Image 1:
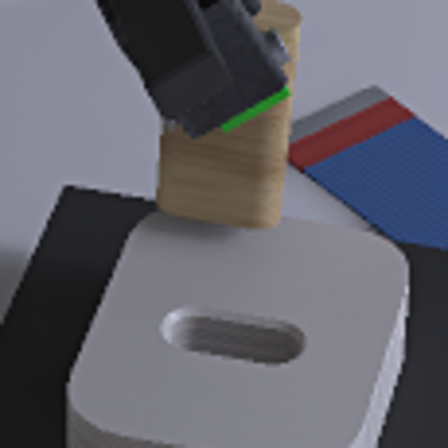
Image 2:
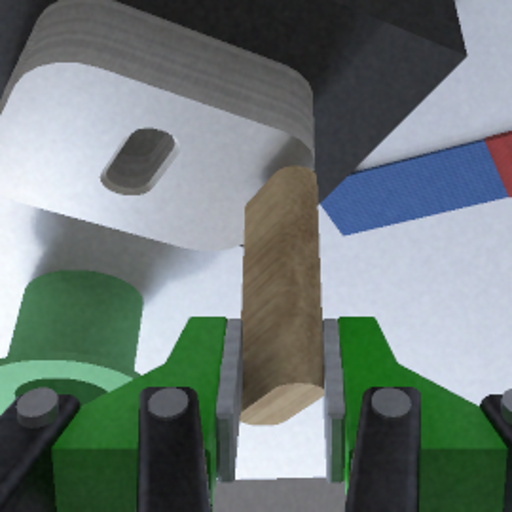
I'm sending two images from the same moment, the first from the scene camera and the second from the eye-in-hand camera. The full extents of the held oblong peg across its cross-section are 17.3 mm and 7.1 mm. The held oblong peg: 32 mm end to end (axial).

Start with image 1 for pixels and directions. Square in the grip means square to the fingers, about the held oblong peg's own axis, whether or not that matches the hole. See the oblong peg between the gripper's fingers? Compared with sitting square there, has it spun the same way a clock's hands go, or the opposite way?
It has spun the same way as a clock's hands, by 28°.
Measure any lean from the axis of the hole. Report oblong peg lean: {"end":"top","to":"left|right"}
{"end":"top","to":"right"}
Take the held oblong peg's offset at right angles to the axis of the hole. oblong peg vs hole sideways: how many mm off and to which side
2.7 mm, left
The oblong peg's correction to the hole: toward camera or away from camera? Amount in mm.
Toward camera, 23.2 mm.
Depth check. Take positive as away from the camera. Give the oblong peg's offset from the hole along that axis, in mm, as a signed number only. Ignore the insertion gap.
+23.2
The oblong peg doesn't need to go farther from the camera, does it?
No, it doesn't.
